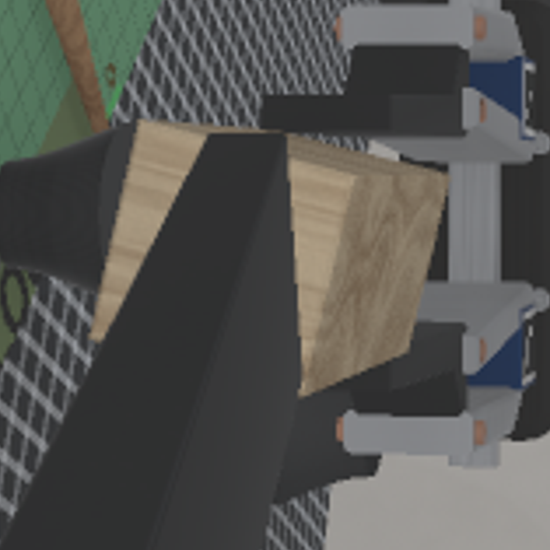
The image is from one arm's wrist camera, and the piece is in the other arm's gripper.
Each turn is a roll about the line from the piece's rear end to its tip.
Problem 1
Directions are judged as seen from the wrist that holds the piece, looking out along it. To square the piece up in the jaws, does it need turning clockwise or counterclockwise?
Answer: Clockwise
